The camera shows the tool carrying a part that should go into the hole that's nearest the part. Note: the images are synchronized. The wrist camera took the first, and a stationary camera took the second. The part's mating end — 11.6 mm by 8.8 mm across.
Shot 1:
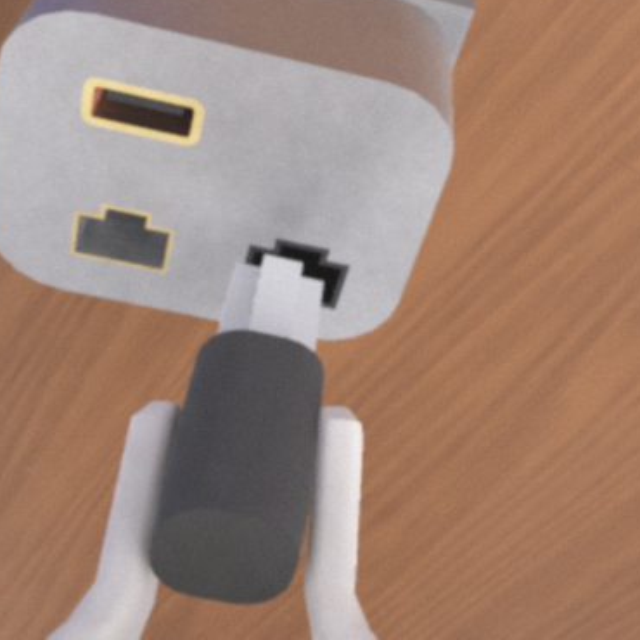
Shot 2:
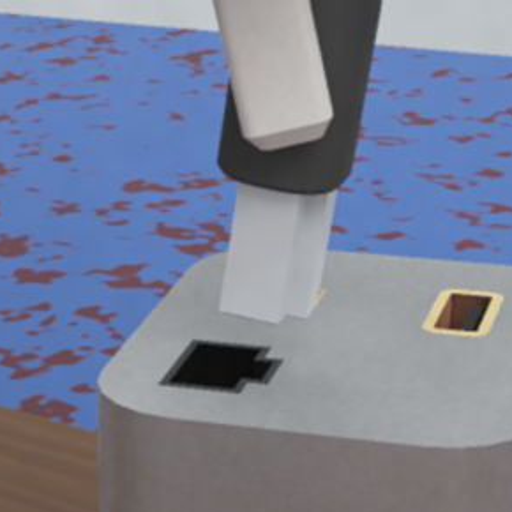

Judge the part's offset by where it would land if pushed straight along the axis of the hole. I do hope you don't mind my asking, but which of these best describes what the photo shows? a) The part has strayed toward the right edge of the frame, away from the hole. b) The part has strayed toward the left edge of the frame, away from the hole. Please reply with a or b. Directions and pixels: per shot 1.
b
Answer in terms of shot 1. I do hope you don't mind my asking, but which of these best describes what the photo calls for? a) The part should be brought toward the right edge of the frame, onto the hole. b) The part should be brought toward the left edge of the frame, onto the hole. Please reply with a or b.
a
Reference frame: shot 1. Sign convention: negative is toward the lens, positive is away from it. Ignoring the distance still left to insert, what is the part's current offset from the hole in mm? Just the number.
-5
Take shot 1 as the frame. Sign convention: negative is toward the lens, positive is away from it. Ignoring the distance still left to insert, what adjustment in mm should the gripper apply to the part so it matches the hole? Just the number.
5
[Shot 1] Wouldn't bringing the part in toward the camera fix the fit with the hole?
No
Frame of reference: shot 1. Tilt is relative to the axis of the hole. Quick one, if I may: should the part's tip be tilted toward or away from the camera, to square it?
Toward
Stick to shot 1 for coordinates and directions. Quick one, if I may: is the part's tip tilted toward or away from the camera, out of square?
Away
